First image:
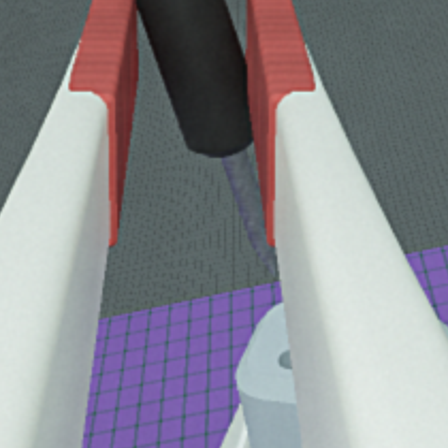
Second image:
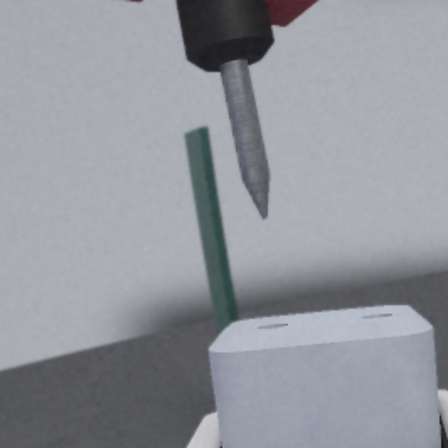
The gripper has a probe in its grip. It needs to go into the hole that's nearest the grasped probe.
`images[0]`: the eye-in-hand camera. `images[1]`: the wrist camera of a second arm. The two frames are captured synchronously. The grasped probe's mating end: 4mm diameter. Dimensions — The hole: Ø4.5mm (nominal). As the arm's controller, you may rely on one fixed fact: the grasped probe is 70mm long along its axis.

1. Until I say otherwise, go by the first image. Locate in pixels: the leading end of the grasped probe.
[275, 275]
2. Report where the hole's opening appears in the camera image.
[292, 358]
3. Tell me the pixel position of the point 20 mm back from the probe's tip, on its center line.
[234, 156]
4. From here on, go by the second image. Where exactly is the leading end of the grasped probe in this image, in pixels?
[265, 219]
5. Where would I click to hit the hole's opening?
[272, 326]
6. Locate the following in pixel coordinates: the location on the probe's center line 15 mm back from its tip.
[243, 113]
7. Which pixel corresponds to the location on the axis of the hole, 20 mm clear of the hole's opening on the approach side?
[258, 185]
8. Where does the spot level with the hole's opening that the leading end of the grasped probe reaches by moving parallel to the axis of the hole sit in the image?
[276, 327]
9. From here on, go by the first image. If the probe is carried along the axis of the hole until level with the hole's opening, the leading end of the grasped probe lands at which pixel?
[293, 366]
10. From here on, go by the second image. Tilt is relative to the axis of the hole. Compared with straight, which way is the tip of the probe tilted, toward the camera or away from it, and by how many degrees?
Away from the camera, 3°
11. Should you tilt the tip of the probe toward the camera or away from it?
toward
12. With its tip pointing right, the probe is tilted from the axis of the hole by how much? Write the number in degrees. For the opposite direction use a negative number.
7
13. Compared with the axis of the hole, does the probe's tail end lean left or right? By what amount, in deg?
left, 7°
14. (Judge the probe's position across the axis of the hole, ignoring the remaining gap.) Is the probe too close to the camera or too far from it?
Too close
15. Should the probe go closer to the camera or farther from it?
Farther
